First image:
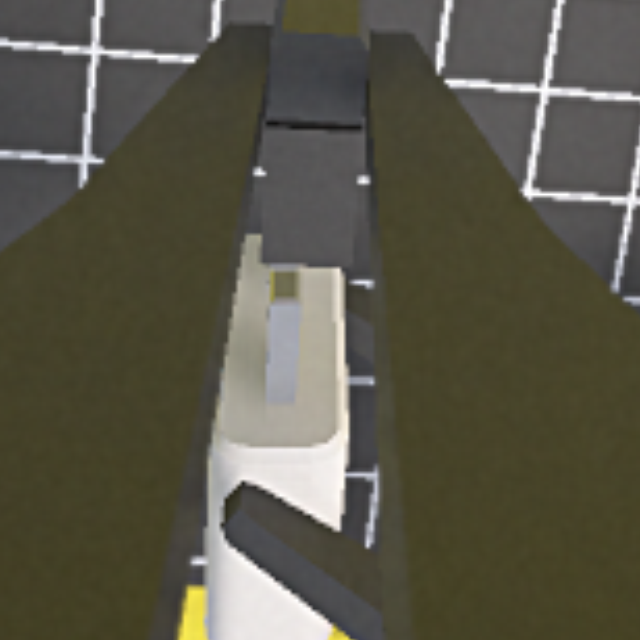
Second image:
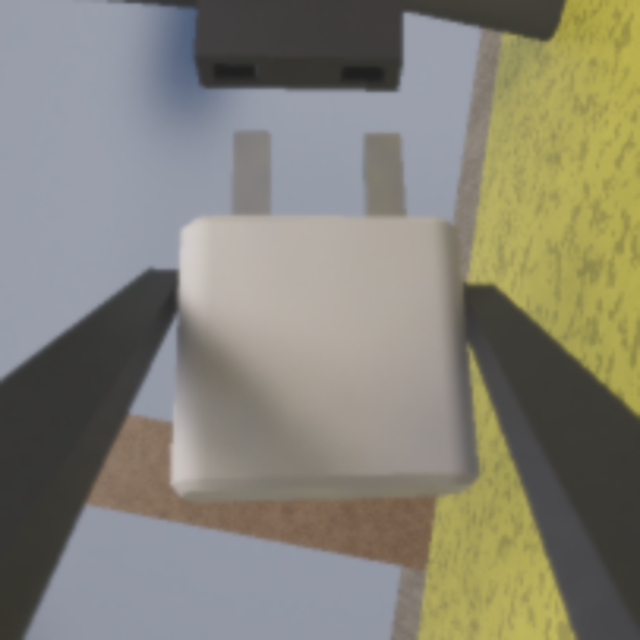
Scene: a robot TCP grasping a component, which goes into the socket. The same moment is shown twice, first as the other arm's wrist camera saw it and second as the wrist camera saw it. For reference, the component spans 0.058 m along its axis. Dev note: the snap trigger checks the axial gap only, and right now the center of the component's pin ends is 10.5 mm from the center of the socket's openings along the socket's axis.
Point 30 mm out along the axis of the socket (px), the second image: (295, 237)
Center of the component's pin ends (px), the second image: (316, 136)
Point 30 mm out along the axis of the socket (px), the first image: (300, 359)
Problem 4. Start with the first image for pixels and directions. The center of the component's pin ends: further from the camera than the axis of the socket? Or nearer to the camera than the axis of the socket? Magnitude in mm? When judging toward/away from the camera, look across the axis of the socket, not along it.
3.2 mm further
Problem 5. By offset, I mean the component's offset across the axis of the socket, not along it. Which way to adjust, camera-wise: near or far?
Near.
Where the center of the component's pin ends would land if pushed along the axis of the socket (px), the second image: (317, 82)
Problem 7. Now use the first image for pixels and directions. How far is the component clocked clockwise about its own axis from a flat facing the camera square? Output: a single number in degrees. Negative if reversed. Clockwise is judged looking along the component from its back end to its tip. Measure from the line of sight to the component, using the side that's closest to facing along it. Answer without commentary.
+1
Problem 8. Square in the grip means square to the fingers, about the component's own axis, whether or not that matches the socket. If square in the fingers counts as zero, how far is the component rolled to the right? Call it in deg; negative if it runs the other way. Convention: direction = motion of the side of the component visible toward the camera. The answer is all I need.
+3
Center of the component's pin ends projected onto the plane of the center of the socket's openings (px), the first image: (290, 163)
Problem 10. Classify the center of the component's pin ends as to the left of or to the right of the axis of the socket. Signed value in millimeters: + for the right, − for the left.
-2.9
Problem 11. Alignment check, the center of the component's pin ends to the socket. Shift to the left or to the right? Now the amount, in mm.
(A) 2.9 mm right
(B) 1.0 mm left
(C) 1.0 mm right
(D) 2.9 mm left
A
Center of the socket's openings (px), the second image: (299, 73)
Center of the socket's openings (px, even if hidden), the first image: (311, 179)
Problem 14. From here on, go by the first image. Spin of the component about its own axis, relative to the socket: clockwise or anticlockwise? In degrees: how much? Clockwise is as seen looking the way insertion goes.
3° clockwise
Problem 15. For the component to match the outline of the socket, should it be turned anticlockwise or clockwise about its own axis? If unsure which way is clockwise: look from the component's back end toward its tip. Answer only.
Anticlockwise
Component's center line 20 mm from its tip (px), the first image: (280, 340)
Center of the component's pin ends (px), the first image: (286, 228)
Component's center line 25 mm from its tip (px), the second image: (320, 276)
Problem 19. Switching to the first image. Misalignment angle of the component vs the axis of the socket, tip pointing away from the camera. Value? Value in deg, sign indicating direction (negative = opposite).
-2
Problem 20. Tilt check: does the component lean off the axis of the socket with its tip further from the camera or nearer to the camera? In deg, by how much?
2° nearer
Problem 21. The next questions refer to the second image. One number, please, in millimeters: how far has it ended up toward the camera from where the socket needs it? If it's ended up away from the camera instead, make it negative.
-2.9 mm
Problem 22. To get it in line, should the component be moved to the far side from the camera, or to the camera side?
To the camera side, 2.9 mm.
